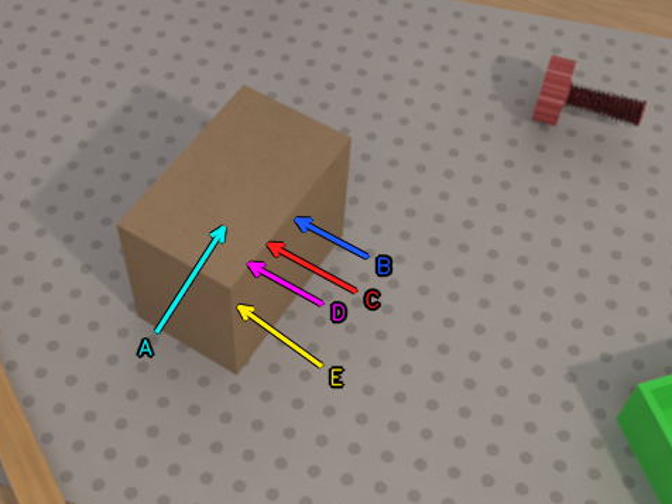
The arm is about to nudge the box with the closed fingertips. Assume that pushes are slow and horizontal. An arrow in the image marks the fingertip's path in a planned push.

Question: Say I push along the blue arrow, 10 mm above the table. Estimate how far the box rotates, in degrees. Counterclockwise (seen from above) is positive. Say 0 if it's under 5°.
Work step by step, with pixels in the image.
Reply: The push goes from [366, 256] to [297, 219].
In the image, it goes mostly left.
The center of mass is at [240, 230]. Projected to the push's height, it's at [242, 265].
The push's line passes above the center of mass.
Pushing left, above the center of mass, turns it counterclockwise.
Answer: 20
